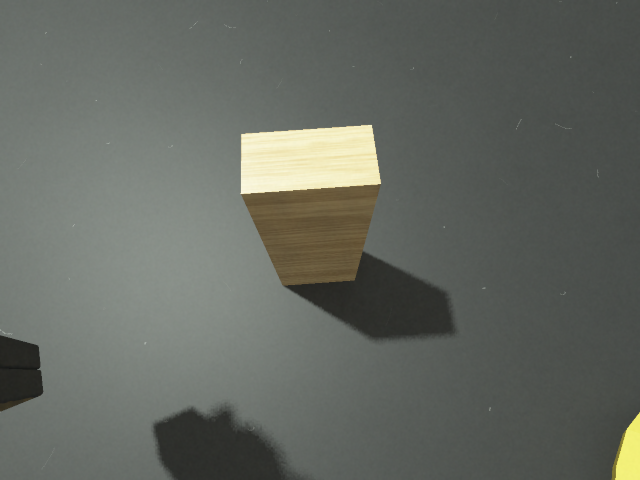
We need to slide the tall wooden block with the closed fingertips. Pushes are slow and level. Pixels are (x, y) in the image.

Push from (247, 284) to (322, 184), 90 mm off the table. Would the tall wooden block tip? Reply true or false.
true
